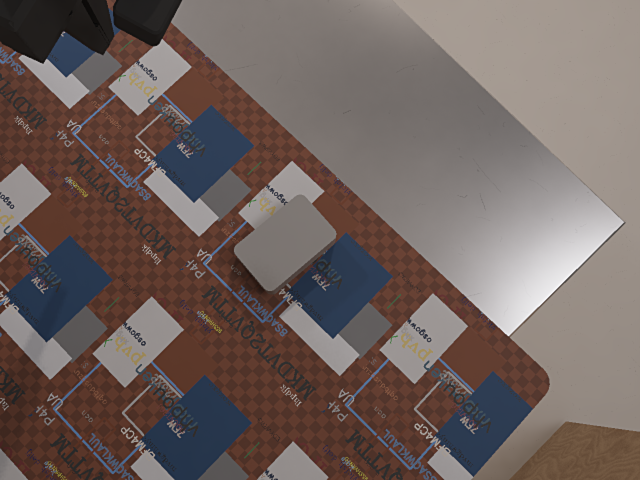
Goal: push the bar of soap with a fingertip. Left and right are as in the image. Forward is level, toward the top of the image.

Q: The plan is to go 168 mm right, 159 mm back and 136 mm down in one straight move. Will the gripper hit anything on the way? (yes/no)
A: yes
